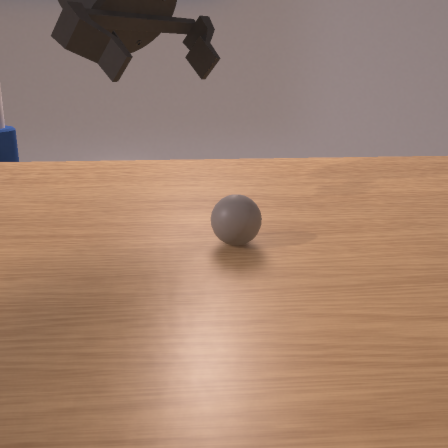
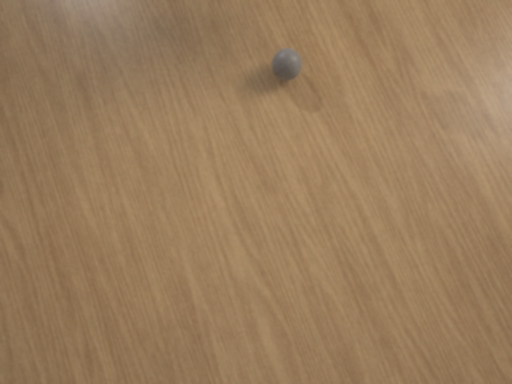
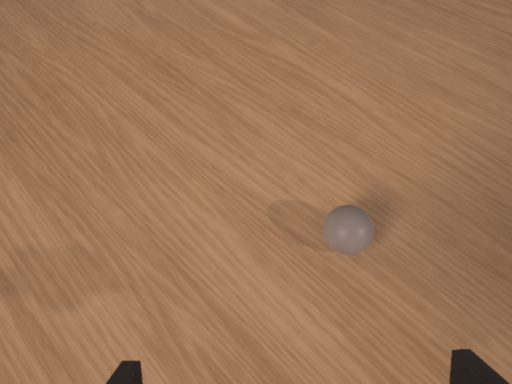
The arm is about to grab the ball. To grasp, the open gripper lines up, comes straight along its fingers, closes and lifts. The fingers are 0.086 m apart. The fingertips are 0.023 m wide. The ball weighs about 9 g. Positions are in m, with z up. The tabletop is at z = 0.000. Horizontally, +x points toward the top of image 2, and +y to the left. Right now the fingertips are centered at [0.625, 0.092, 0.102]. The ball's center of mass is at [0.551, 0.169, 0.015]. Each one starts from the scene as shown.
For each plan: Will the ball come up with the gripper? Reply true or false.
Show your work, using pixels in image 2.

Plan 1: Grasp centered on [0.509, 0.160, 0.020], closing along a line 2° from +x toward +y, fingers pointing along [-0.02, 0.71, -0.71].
Open fingertips: [295, 60] and [299, 144]
Their height above the table: 0.020 m
Way in: a finger hits the ball at [296, 56].
Answer: false

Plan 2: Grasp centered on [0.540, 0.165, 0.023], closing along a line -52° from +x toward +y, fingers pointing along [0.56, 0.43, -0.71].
Open fingertips: [257, 95] and [326, 45]
Their height above the table: 0.023 m
Way in: clear.
The fingers overlap it by 0.002 m from their tips.
They meet a corner or a slope.
That's too steep for friction to hold.
Answer: false

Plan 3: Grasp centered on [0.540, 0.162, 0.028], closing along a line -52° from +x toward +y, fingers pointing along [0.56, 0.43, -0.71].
Open fingertips: [260, 93] and [330, 41]
Their height above the table: 0.028 m
Way in: clear.
Between the pads: nothing. They close 0.003 m short of it.
Answer: false
